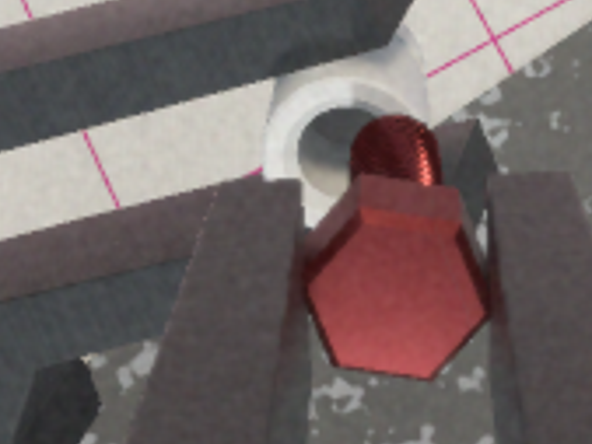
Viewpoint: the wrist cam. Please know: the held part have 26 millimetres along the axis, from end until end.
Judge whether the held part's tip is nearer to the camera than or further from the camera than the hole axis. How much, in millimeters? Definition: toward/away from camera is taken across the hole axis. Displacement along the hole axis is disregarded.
nearer, 1.5 mm
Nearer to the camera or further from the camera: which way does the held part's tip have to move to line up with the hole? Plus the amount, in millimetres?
further, 1.5 mm
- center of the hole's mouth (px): (346, 158)
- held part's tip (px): (395, 155)
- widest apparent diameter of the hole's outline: 100 px
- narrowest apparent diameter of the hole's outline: 93 px
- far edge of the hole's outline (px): (344, 204)
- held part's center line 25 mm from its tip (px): (396, 291)
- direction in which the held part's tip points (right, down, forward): [0.00, -0.22, 0.97]
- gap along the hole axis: 2.6 mm
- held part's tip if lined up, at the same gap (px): (345, 170)
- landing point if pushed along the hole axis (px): (395, 143)
